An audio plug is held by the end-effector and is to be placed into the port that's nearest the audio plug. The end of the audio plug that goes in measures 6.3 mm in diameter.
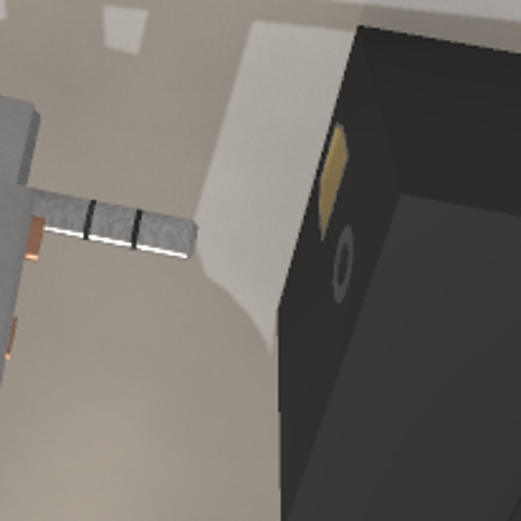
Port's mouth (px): (343, 263)
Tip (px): (195, 241)
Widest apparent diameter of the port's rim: 44 px
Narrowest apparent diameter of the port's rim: 10 px
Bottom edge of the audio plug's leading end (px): (193, 255)
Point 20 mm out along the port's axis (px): (215, 238)
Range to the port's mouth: 12.9 cm
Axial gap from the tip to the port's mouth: 22.9 mm
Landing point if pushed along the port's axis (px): (341, 270)
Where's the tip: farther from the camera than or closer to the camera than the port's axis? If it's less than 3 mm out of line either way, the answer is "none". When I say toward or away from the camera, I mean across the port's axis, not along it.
none
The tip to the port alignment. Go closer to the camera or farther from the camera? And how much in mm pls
0.8 mm closer
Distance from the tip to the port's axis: 1.3 mm
